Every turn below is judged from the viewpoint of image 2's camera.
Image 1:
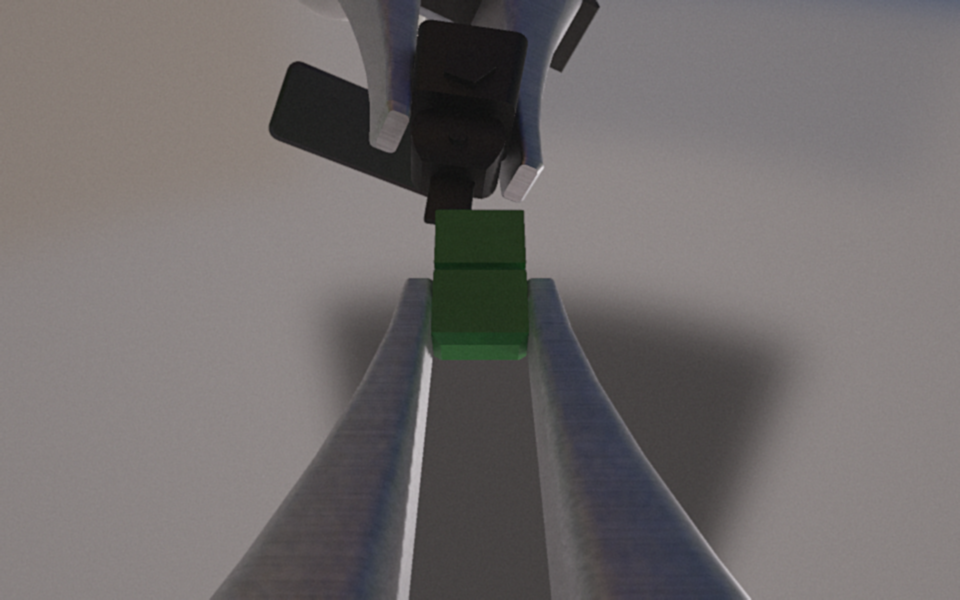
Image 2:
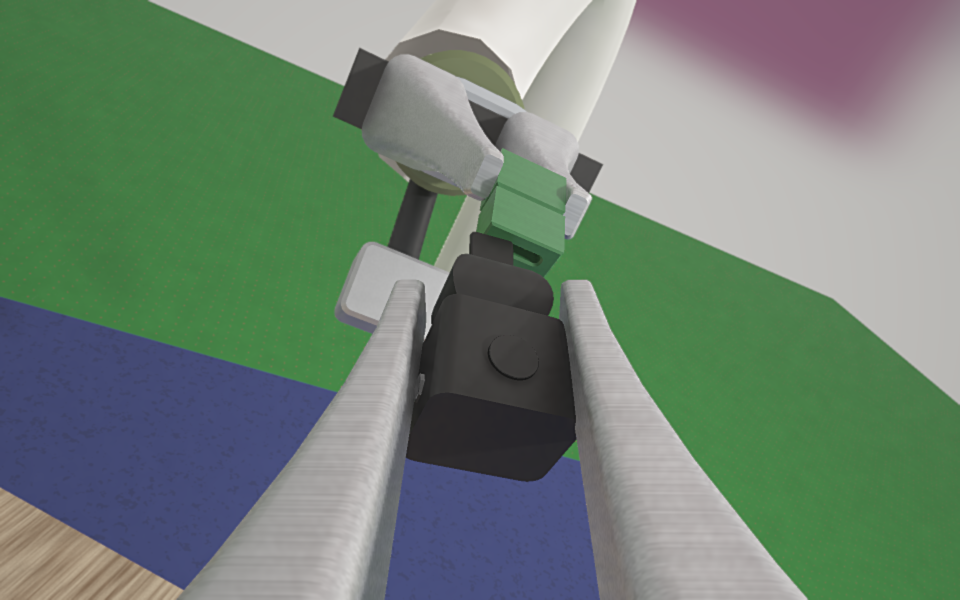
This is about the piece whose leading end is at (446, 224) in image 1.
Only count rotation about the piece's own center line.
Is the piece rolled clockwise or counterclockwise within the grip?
Clockwise

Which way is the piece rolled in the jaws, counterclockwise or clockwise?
Clockwise

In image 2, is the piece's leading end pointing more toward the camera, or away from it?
Away
